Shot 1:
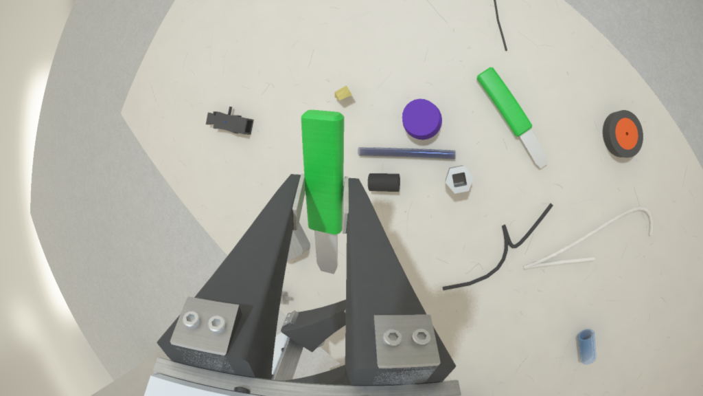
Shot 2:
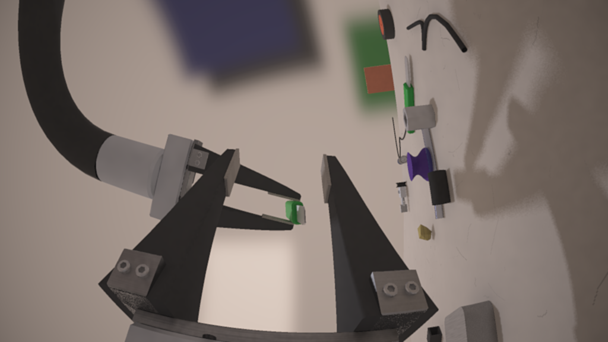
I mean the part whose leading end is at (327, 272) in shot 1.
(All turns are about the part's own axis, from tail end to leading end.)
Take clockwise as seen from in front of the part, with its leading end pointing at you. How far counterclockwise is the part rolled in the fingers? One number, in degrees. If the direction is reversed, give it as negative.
17.0
